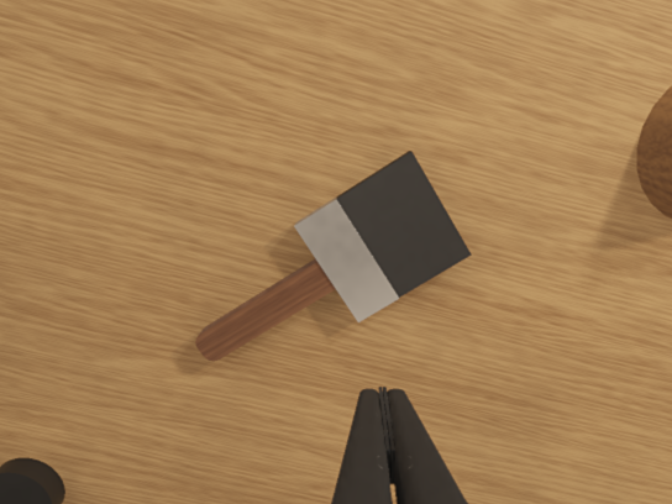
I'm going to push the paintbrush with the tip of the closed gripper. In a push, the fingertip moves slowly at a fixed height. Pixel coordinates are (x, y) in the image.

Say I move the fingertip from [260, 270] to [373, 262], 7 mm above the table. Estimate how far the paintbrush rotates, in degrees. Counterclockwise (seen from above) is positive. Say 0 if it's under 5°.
0
